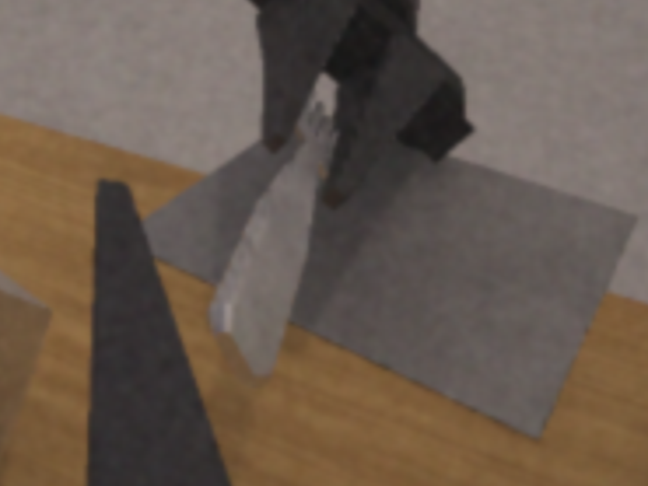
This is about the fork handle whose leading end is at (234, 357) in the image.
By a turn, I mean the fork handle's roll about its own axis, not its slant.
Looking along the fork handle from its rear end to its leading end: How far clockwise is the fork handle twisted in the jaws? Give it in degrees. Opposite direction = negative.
-17
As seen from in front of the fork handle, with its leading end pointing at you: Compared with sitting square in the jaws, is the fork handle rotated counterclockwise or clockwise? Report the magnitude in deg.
17° clockwise
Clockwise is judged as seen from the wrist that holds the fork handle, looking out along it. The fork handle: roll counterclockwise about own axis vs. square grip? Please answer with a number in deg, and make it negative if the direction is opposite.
+17
